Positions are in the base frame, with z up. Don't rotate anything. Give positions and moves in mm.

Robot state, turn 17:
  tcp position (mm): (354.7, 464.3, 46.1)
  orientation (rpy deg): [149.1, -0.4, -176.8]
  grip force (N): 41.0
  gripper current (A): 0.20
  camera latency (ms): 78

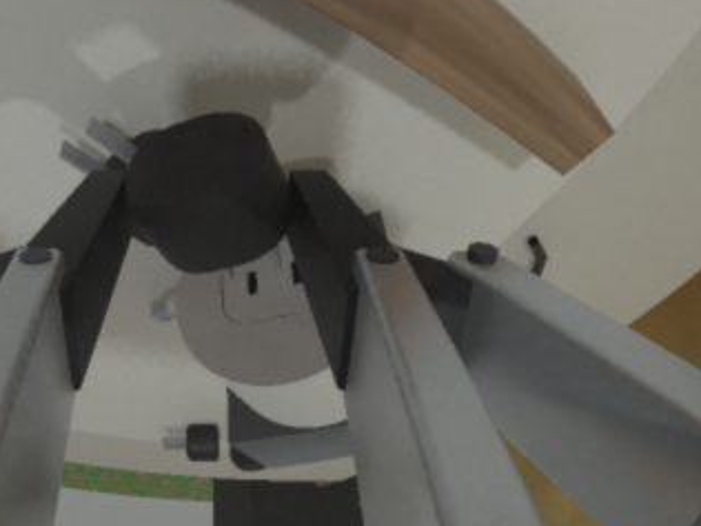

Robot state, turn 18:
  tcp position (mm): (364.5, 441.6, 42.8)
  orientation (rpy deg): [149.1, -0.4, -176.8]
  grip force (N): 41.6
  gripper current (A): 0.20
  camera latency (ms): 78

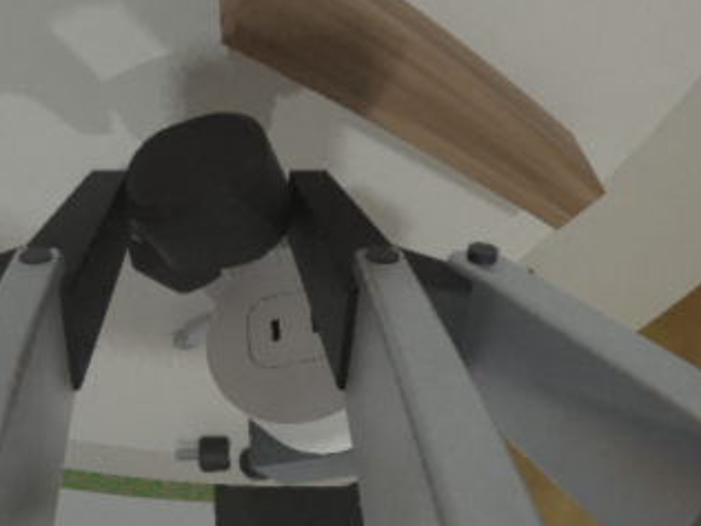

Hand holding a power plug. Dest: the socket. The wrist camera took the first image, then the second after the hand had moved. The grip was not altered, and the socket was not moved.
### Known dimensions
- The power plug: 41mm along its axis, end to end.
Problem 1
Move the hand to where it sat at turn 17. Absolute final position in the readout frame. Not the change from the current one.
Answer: (354.7, 464.3, 46.1)
